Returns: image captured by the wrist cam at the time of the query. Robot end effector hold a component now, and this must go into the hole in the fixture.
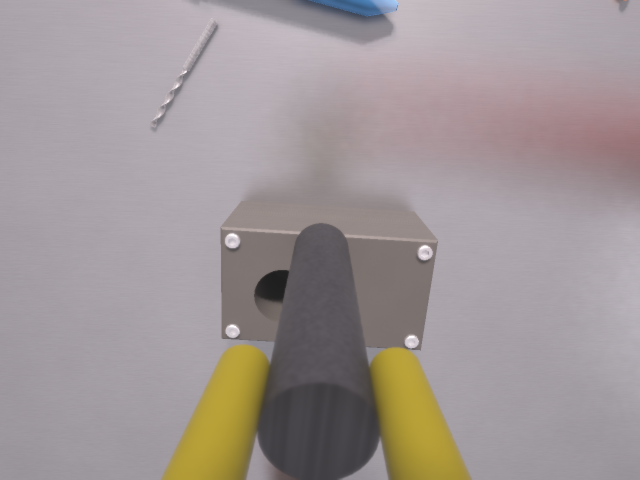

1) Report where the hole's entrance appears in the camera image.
(283, 297)

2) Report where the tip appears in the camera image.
(321, 249)

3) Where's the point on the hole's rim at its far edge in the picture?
(280, 322)

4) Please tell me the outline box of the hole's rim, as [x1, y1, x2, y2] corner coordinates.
[254, 269, 312, 322]

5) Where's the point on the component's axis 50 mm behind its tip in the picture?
(320, 301)

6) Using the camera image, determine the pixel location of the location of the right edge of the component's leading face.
(348, 252)

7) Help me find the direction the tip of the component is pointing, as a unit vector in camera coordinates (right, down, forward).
[0.01, -0.31, 0.95]

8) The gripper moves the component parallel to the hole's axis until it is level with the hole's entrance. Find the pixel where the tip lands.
(321, 246)

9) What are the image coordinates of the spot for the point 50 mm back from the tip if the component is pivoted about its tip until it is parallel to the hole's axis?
(320, 302)

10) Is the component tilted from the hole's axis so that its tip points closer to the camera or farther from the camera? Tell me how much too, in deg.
0°

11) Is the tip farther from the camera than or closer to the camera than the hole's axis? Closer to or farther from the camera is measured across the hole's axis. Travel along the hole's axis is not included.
closer

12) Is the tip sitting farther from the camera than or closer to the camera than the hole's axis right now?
closer

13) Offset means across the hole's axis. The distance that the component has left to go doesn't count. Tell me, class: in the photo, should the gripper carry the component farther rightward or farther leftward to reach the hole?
It should carry it farther leftward.

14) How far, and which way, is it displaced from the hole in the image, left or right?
13.9 mm right

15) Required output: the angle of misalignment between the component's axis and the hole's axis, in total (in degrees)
0°
